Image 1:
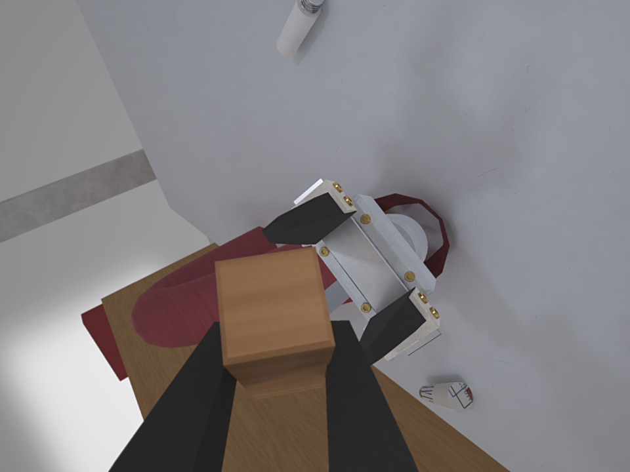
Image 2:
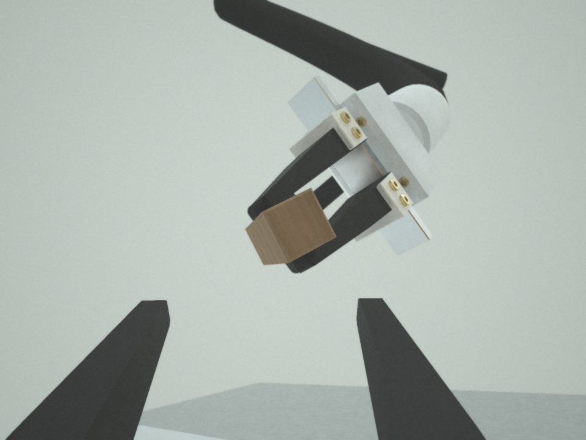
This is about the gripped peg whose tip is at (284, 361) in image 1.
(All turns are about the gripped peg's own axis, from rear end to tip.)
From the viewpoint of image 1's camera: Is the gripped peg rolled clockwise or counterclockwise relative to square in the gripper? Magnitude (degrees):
Counterclockwise, 10°
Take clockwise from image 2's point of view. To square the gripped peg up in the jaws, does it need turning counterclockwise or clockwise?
Counterclockwise
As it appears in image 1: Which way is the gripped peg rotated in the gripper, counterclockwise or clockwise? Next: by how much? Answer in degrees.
Counterclockwise, 10°
